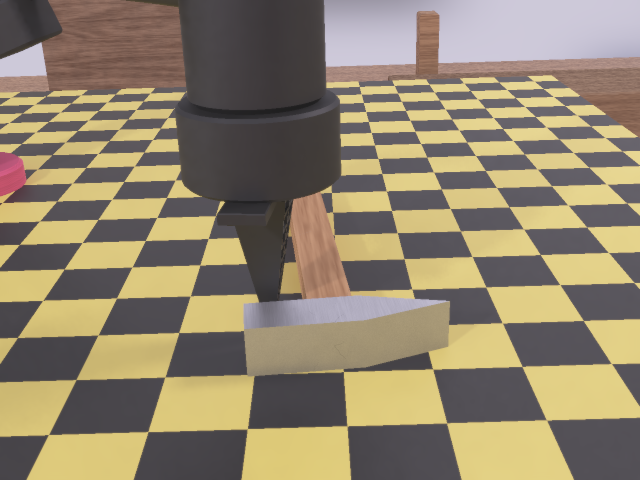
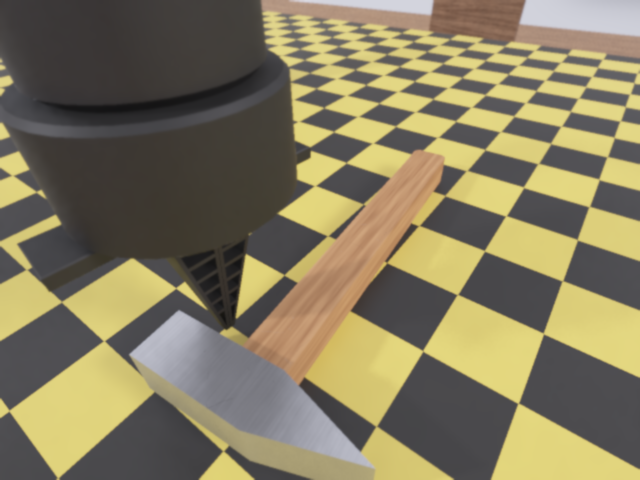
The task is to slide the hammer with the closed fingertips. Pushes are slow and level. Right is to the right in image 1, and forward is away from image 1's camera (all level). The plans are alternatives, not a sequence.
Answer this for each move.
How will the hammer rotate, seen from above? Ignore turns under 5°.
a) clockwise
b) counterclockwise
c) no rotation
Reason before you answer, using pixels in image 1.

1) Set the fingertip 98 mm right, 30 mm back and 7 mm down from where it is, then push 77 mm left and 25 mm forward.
Center of mass: (326, 320)
Path: (456, 351) to (308, 331)
Looking along the push, its line passes 1 mm right of the center of mass.
The fingertip meets that side 50° from head-on, so it slides along it, and the force ends up right of the center of mass.
That turns it counterclockwise.
Answer: b

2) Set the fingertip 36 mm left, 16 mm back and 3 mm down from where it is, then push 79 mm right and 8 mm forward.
Center of mass: (326, 320)
Path: (203, 337) to (350, 326)
The line of the push goes through the center of mass.
That leaves almost no lever to turn it.
Answer: c

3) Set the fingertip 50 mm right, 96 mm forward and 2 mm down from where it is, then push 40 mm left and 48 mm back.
Center of mass: (326, 320)
Path: (353, 248) to (291, 281)
Looking along the push, its line passes 53 mm right of the center of mass.
Pushing on the right turns it counterclockwise.
Answer: b
